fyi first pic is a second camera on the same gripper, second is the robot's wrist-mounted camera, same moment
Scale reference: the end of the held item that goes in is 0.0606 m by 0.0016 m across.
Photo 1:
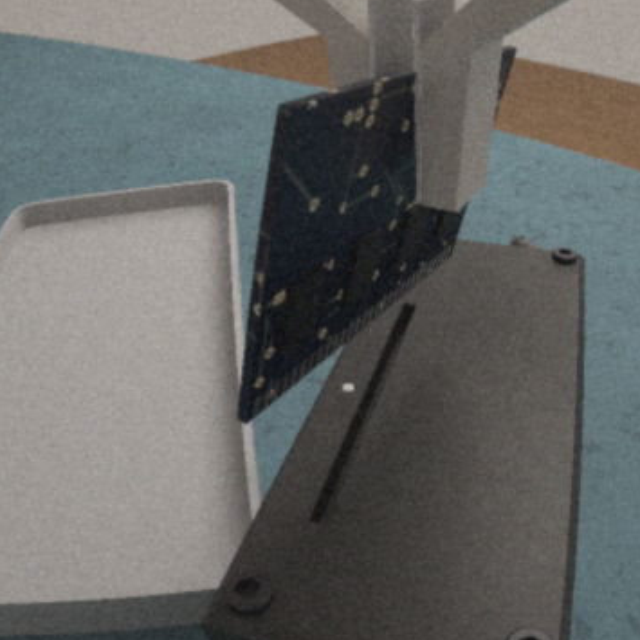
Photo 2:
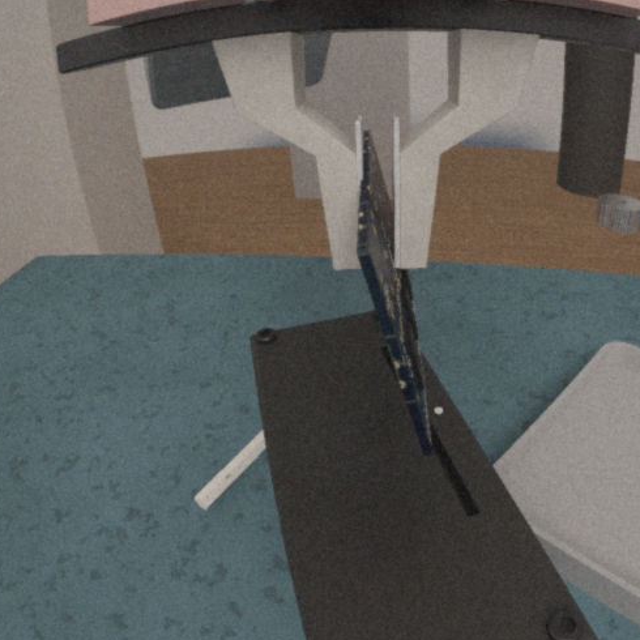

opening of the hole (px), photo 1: [371, 392]
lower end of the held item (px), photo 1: [364, 322]
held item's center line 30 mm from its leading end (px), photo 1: [408, 155]
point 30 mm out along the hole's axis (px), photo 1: [369, 245]
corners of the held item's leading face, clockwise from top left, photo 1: [241, 415], [441, 255], [448, 259], [250, 422]
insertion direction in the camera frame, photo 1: [-0.02, 0.86, 0.51]
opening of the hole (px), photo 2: [421, 415]
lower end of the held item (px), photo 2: [416, 349]
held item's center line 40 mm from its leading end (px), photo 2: [369, 187]
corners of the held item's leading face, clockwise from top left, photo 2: [405, 281], [411, 279], [432, 451], [423, 452]
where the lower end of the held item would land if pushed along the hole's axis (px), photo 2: [416, 406]
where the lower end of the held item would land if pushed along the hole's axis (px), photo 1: [366, 405]
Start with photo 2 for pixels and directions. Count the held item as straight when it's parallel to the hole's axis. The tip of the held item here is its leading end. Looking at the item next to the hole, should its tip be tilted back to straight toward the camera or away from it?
Its tip should be tilted back toward the camera.
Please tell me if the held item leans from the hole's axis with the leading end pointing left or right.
right
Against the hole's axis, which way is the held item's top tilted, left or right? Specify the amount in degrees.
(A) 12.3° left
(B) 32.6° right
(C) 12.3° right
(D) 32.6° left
A
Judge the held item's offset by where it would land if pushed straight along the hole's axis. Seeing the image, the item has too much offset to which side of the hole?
The left
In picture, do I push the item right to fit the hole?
Yes
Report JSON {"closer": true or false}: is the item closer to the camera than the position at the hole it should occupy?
{"closer": false}
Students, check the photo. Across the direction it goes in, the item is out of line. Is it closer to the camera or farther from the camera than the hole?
Farther
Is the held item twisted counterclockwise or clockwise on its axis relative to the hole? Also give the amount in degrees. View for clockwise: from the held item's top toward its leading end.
clockwise, 16.6°
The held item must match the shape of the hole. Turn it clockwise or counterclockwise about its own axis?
counterclockwise
